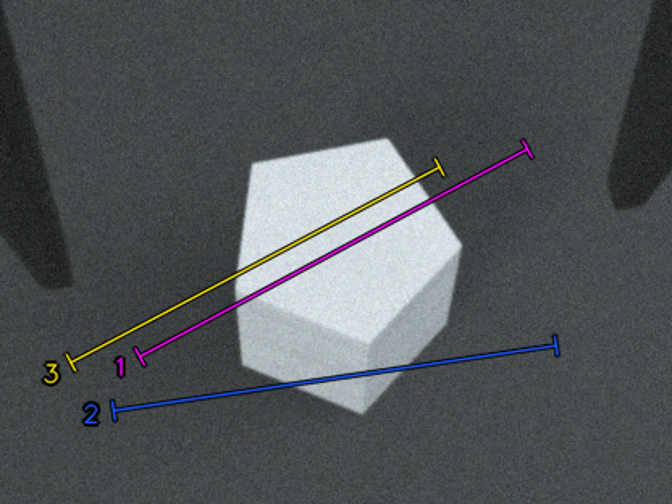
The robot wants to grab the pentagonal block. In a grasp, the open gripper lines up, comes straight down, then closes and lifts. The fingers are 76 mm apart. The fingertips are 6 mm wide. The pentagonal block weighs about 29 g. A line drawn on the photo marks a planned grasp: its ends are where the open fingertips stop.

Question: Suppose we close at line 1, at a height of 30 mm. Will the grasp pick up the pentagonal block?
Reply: Yes.
